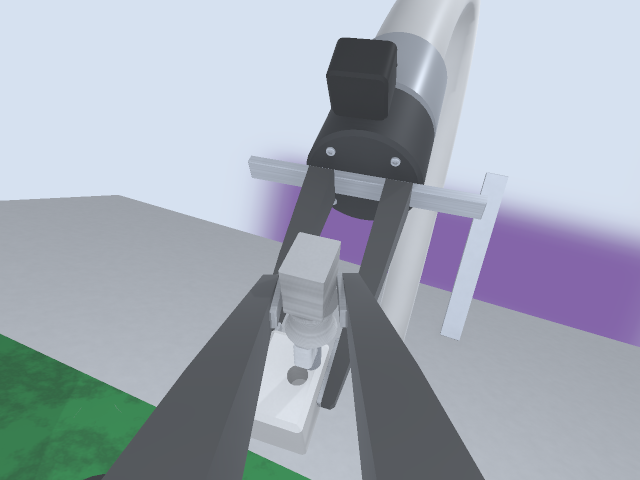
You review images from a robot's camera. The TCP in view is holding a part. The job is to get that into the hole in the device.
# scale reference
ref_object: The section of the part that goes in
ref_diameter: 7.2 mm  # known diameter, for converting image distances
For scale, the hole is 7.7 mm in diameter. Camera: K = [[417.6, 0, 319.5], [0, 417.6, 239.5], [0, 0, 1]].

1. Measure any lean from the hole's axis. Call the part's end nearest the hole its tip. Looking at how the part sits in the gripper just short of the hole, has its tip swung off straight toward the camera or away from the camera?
Its tip has swung 5° toward the camera.

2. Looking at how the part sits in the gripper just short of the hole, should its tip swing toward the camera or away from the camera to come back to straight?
Its tip should swing 5° away from the camera.

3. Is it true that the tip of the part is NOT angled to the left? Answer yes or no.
no

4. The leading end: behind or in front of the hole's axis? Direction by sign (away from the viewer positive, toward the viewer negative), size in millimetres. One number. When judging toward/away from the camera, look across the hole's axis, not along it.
+3.1
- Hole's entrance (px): [297, 375]
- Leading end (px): [311, 361]
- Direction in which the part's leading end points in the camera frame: [-0.01, 0.74, 0.68]
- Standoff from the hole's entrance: 2.3 mm
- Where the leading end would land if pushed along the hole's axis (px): [311, 364]
